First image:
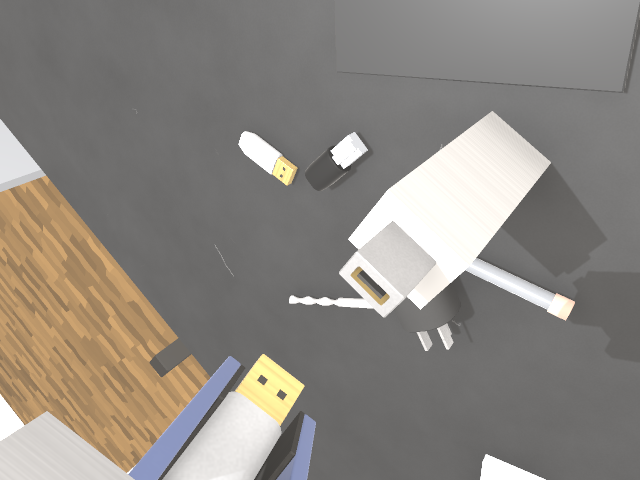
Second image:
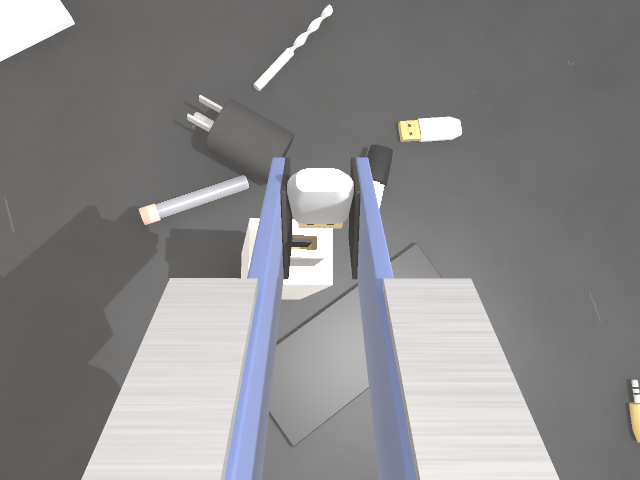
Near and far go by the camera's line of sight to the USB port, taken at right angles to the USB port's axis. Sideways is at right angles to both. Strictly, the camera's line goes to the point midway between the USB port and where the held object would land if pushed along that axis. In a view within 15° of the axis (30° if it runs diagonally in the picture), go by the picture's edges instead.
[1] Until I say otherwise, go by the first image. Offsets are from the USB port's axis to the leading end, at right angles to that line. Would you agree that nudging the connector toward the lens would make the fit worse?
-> Yes
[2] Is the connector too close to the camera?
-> Yes.
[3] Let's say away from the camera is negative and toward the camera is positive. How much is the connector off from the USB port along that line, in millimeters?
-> +0.9 mm
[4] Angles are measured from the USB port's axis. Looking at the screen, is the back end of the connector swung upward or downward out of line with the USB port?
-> downward
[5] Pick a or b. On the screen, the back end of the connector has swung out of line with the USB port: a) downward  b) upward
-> a
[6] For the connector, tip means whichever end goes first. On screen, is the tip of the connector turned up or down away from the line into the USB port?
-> up
